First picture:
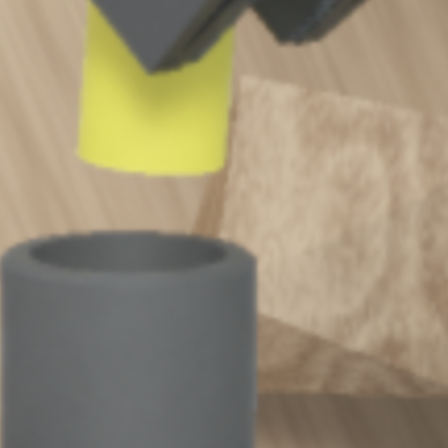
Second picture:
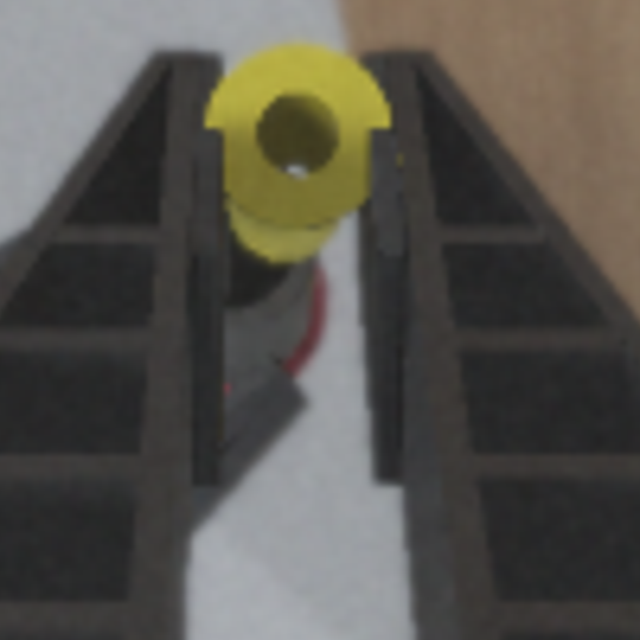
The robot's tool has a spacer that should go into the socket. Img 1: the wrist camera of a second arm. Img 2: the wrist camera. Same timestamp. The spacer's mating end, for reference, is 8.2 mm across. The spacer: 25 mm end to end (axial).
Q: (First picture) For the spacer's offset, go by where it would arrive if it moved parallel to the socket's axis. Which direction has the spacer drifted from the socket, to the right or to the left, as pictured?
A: It has drifted to the right.
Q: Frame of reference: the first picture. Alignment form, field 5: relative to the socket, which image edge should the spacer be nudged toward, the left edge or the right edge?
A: Left edge
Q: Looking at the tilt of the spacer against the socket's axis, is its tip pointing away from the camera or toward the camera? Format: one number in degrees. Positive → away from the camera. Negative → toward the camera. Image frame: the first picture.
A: 2
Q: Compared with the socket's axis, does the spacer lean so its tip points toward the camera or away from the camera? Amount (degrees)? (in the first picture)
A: Away, 2°
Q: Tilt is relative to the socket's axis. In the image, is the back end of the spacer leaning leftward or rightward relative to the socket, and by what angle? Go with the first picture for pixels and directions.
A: Rightward, 4°
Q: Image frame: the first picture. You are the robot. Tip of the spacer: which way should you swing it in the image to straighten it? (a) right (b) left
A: a
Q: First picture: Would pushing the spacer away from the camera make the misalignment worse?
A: Yes
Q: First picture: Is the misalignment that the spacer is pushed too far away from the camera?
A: Yes
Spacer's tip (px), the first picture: [150, 158]
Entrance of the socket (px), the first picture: [127, 252]
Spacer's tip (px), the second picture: [286, 201]
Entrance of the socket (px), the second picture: [223, 236]
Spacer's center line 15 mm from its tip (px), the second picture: [293, 162]
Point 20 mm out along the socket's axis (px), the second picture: [221, 164]
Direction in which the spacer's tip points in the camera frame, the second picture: [-0.01, 0.28, 0.96]
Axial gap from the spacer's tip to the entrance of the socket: 4 mm
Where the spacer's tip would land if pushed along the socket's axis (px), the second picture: [285, 216]
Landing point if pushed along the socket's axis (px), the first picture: [150, 237]
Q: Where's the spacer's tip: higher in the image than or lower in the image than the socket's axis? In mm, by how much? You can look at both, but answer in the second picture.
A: Higher, 1 mm
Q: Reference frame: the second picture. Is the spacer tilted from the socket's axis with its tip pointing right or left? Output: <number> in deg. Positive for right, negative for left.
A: 0
